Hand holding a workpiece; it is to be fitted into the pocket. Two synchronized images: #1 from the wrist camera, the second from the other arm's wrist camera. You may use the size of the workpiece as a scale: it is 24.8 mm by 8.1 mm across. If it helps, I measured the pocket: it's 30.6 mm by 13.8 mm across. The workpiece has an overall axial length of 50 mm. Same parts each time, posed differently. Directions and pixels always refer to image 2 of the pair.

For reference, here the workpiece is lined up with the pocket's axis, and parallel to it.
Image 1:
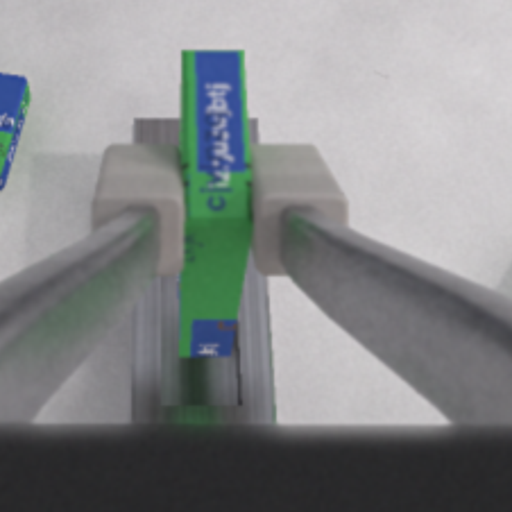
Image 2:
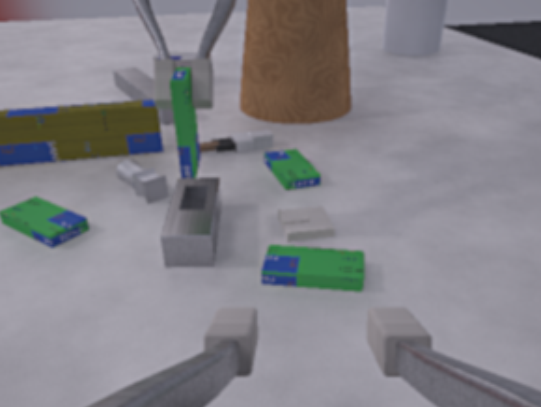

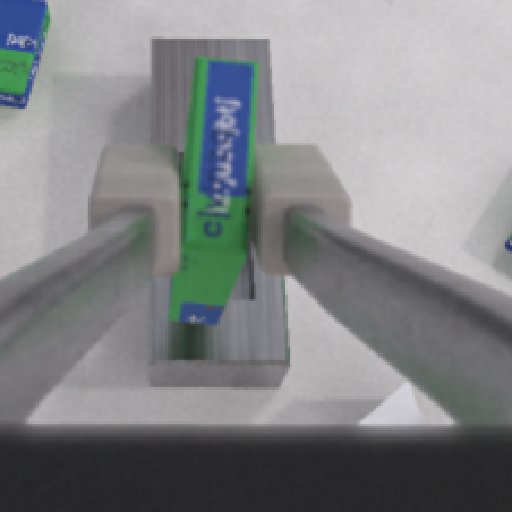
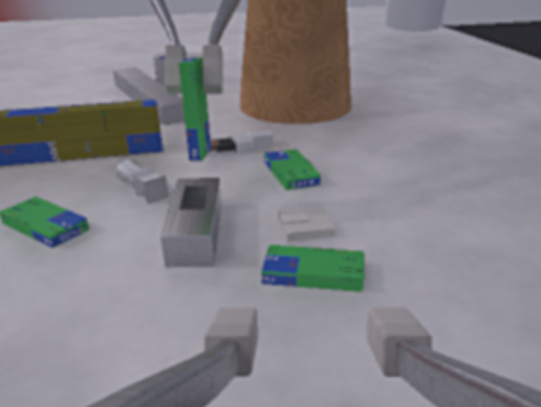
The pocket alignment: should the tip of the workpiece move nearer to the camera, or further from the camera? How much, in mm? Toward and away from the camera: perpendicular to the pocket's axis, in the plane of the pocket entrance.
12.0 mm nearer

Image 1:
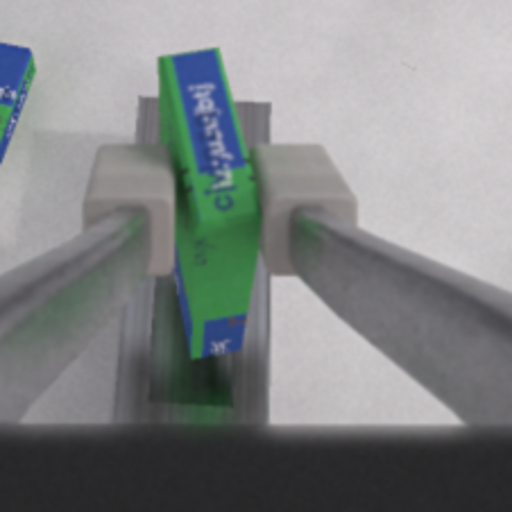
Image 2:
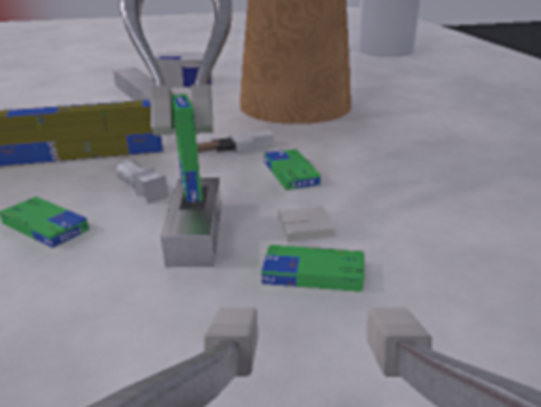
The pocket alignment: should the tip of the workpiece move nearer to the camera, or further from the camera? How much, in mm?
3.2 mm further
